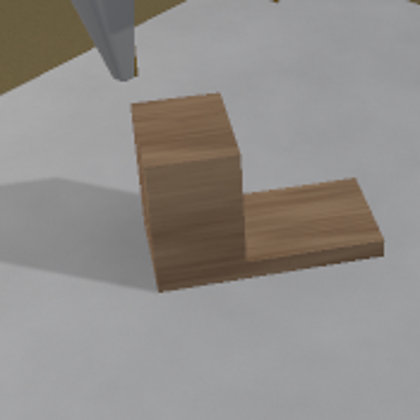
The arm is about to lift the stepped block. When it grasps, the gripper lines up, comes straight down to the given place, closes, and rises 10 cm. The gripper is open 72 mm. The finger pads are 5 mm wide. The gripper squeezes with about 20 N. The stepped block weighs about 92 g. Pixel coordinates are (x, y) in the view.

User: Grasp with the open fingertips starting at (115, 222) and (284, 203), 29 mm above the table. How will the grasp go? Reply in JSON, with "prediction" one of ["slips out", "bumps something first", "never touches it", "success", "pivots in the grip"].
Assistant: {"prediction": "success"}
